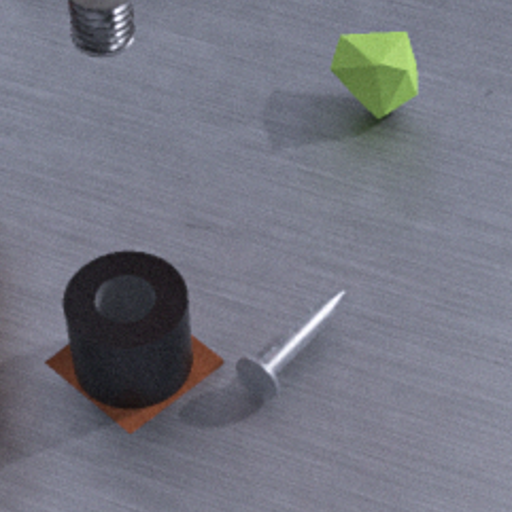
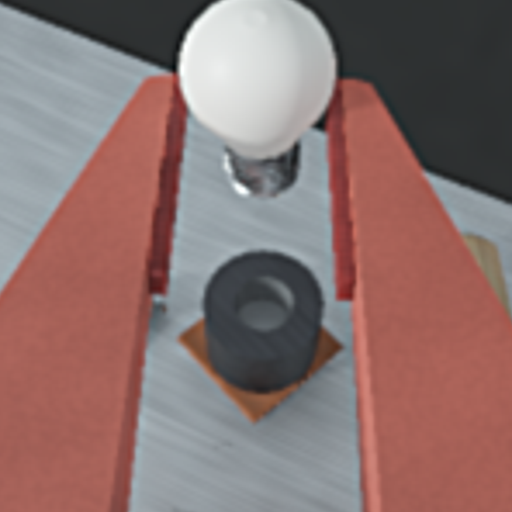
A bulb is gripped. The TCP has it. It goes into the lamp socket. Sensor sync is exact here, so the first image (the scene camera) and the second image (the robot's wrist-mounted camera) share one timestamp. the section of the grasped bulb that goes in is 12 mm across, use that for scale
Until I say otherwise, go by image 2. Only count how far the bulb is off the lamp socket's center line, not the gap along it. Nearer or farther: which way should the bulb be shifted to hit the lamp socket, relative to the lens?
Farther

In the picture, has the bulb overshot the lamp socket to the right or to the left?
It has overshot to the left.

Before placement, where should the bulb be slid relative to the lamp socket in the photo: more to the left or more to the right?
It should be slid more to the right.

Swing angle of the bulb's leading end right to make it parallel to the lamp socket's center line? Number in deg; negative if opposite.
-3

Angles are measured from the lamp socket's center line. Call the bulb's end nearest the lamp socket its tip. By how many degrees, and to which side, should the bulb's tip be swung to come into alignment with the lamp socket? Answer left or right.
3 degrees, left

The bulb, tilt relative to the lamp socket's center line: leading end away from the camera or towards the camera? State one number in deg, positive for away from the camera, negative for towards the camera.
0
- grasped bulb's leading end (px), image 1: (102, 36)
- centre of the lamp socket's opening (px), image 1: (125, 299)
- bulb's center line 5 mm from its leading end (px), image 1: (101, 16)
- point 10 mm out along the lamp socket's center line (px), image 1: (121, 268)
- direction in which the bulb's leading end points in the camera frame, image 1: [0.01, 0.56, 0.83]
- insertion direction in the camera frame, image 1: [0.07, 0.56, 0.83]
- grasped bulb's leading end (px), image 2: (263, 168)
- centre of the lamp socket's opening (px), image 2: (263, 303)
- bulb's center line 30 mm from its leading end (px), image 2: (256, 49)
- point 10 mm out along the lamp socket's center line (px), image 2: (264, 283)
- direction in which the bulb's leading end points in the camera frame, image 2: [0.04, 0.63, 0.77]
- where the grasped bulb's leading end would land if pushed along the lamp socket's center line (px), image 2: (256, 335)
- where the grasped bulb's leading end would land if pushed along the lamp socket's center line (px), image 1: (130, 270)
